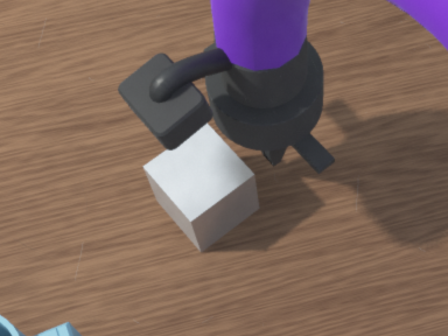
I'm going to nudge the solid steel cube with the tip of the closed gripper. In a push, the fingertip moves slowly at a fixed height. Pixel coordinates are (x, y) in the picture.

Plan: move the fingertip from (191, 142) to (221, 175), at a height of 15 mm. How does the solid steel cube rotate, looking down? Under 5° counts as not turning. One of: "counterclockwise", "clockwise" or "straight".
clockwise
